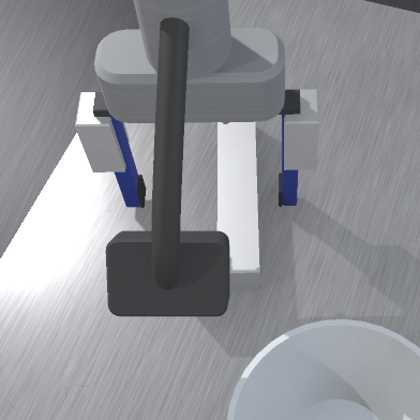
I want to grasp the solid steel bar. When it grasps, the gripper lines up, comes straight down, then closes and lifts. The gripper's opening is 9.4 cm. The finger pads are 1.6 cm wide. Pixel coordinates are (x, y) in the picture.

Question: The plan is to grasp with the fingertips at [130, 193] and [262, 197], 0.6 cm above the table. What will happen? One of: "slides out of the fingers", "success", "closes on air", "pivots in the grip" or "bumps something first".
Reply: success
